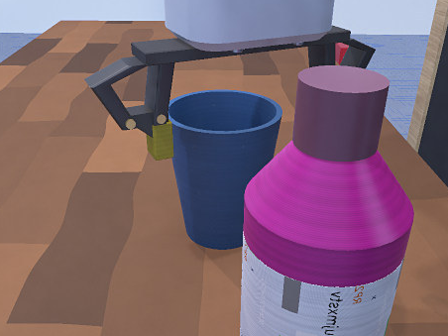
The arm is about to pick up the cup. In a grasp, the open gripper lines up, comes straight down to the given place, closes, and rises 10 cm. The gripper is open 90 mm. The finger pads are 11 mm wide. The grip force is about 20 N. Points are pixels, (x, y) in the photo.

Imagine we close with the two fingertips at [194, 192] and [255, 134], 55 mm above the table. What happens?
It's held firmly, and lifts cleanly.
